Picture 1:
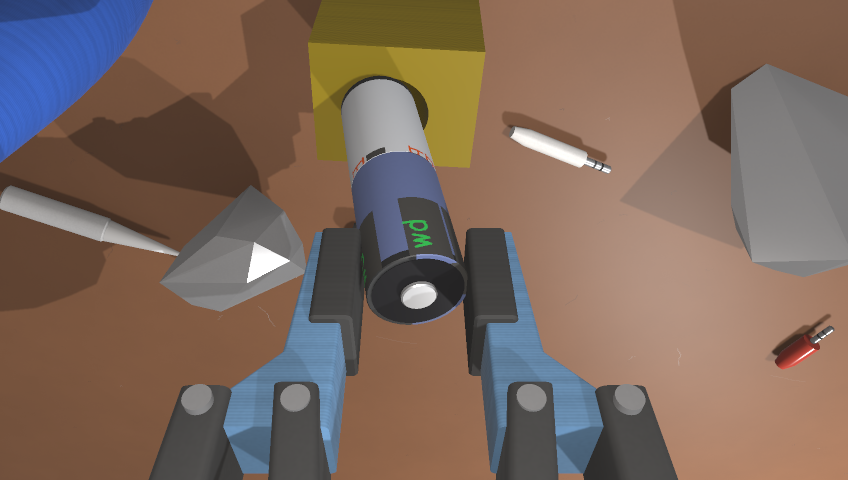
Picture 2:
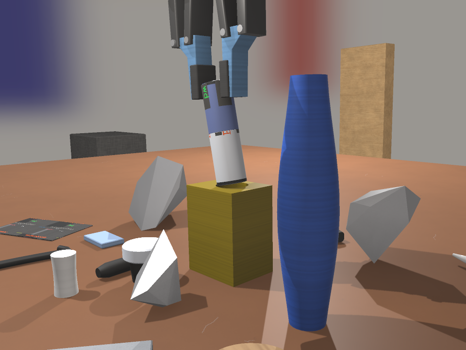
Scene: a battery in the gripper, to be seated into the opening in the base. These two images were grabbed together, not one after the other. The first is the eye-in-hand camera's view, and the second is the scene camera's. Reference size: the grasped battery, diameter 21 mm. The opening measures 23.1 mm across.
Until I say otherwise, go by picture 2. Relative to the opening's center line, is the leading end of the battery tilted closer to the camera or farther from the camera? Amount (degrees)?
7 deg closer
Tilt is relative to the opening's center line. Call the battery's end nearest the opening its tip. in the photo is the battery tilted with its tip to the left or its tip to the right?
right
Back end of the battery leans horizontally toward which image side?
Left
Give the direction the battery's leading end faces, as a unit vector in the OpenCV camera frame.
[0.16, 0.99, 0.03]
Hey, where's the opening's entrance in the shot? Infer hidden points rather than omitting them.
(232, 185)
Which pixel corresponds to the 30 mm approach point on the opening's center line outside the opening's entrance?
(231, 142)
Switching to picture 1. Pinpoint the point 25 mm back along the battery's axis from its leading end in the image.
(389, 160)
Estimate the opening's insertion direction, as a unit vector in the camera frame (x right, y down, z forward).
[0.03, -0.69, 0.72]
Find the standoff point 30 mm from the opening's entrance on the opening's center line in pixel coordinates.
(382, 178)
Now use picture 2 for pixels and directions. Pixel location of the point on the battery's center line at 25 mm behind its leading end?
(226, 147)
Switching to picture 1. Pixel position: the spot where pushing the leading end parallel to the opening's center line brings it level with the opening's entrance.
(378, 105)
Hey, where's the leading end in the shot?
(377, 108)
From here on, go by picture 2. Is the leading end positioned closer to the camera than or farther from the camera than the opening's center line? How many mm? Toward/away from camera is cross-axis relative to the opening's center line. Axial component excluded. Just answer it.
4.0 mm closer
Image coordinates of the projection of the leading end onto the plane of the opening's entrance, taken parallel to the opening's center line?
(232, 186)
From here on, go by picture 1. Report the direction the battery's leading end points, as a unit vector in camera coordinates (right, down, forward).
[-0.16, -0.68, 0.72]
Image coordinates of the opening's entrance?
(388, 113)
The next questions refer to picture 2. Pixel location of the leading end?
(232, 183)
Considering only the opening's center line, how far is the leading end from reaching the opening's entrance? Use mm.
1.9 mm
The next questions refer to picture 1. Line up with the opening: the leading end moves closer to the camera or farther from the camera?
Farther
